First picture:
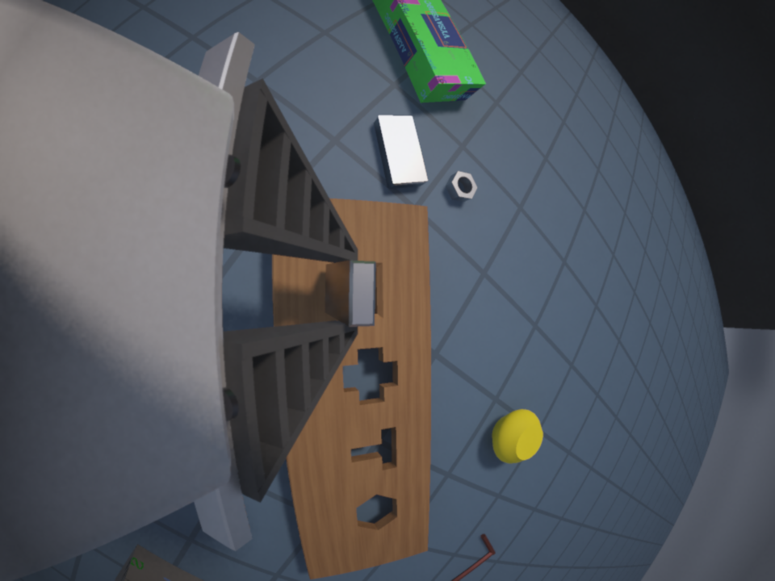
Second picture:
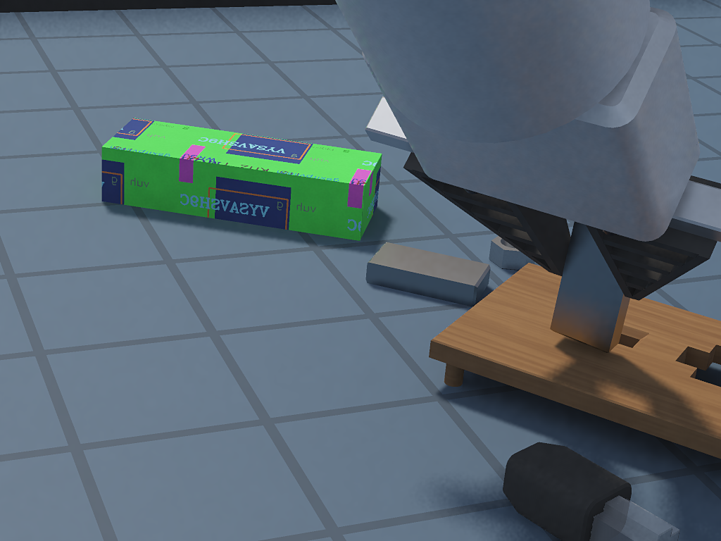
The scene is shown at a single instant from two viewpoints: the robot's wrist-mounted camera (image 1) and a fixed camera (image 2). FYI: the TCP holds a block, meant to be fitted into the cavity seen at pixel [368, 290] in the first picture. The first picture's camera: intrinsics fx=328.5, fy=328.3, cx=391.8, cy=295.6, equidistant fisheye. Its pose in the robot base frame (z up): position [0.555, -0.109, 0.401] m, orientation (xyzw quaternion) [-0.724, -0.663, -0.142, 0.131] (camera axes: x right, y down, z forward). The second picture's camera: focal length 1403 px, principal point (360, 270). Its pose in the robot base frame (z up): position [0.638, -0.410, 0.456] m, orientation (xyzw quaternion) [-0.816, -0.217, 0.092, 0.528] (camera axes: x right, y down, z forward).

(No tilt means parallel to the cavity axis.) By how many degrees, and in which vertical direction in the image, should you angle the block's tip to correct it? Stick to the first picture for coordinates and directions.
4° down

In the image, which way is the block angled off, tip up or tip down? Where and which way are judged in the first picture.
Tip up

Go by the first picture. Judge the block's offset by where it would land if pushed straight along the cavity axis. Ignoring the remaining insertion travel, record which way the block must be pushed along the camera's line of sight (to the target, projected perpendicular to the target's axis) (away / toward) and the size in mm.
Away, 14 mm

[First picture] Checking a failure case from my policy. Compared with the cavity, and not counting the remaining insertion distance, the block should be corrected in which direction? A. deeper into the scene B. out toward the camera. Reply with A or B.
A

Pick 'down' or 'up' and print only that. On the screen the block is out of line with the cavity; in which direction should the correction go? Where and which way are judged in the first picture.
down
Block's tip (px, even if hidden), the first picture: (334, 288)
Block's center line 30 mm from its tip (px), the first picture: (357, 292)
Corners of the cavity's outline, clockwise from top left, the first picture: (358, 267), (378, 267), (379, 314), (359, 314)
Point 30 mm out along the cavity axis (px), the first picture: (401, 289)
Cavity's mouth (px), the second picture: (605, 329)
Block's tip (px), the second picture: (583, 338)
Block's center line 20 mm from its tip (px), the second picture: (599, 271)
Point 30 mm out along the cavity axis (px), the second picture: (622, 228)
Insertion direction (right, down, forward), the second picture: [-0.08, 0.90, 0.43]
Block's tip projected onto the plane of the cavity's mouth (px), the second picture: (582, 347)
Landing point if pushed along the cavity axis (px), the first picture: (332, 288)

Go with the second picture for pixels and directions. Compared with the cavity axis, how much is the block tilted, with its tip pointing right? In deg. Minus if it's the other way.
-4

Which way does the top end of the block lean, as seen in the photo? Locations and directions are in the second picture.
Right
